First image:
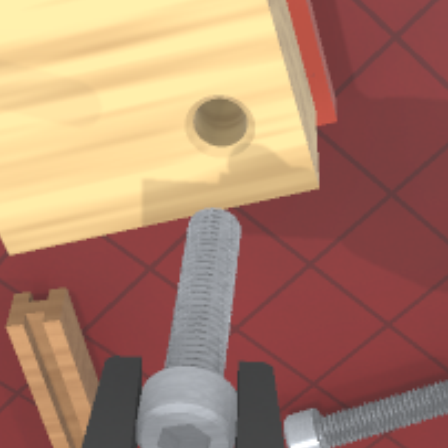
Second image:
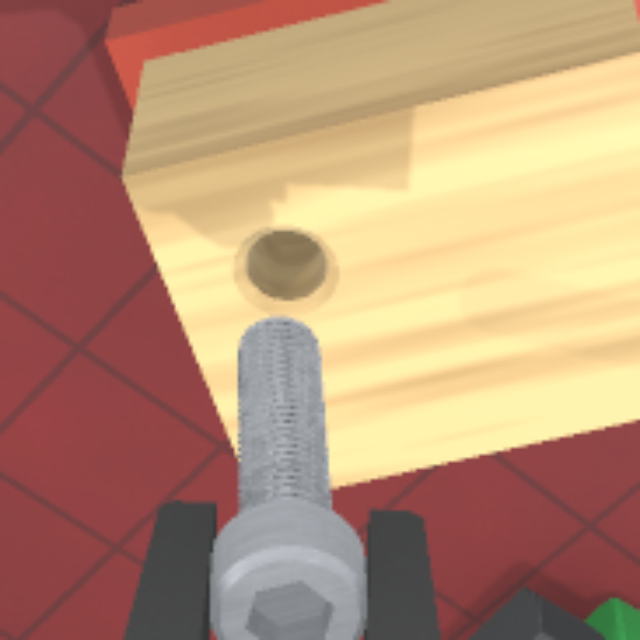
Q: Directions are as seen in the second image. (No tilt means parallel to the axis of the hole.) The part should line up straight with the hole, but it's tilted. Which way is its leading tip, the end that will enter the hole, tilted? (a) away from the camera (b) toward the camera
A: a
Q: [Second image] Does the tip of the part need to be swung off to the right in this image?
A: Yes.
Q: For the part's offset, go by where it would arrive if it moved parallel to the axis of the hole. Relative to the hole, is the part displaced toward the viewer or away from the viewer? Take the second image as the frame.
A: Toward the viewer
